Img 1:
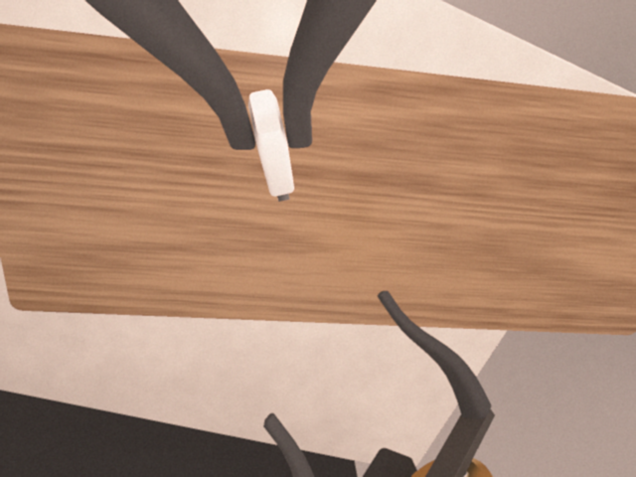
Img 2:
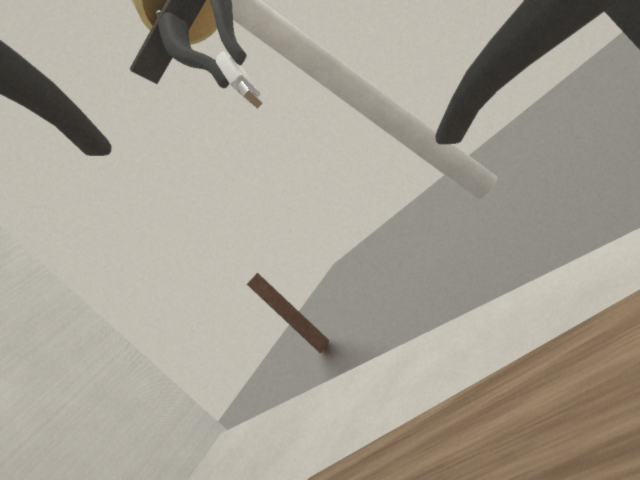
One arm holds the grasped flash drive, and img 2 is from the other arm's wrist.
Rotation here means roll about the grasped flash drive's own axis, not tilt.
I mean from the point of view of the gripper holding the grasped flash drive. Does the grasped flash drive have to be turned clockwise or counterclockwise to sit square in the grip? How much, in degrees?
clockwise, 12°
